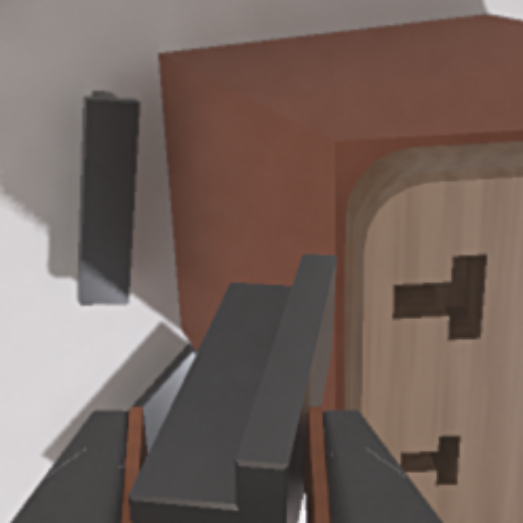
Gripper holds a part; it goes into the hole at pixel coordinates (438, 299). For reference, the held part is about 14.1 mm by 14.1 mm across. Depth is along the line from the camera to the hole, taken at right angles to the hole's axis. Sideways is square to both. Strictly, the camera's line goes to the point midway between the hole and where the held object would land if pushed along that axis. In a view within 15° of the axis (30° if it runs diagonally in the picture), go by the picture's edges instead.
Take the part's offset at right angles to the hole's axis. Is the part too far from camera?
No
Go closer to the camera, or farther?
Farther.
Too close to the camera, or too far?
Too close.
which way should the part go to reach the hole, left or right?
right
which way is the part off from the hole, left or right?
left
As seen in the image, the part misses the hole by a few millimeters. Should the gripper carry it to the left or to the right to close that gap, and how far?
To the right, 22 mm
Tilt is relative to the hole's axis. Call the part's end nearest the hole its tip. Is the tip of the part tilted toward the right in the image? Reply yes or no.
yes
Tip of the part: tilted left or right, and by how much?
Right by 9°
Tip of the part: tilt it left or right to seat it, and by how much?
Left by 9°
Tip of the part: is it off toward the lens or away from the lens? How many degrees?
Away from the lens, 4°
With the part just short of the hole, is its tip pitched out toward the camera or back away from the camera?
Back away from the camera
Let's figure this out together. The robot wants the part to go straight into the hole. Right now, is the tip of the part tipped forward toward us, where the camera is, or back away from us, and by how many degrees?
Back away from us, 4 degrees.
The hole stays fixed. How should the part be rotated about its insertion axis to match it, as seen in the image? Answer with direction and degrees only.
counterclockwise 3 degrees
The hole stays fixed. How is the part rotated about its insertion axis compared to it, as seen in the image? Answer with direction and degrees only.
clockwise 3 degrees
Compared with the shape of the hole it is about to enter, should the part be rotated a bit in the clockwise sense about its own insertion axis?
No
